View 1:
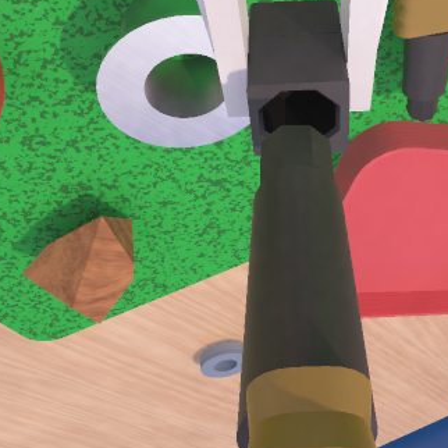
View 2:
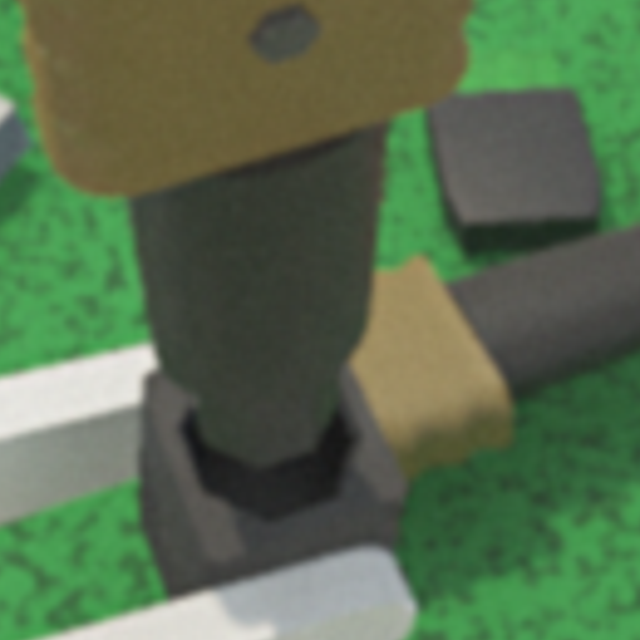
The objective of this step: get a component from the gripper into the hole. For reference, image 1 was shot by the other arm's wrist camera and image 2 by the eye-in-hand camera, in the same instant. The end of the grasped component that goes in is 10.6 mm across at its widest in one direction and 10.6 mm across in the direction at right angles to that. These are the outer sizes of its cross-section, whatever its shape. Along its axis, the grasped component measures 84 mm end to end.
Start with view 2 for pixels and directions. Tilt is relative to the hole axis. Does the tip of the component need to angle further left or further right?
Further left
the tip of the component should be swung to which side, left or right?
left
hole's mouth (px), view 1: (299,120)
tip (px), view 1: (295,149)
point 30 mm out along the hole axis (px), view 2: (291,218)
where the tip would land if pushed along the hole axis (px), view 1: (293,114)
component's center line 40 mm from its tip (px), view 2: (253,93)
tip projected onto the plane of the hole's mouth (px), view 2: (258,449)
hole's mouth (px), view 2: (270,432)
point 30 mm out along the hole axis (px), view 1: (308,282)
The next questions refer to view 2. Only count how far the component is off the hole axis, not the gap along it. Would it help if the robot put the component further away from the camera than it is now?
Yes
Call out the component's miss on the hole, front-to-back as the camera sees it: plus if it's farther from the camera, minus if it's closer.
-1.5 mm
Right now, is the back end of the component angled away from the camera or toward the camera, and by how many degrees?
Toward the camera, 2 degrees
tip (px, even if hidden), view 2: (262,398)
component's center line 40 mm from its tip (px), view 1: (306,416)
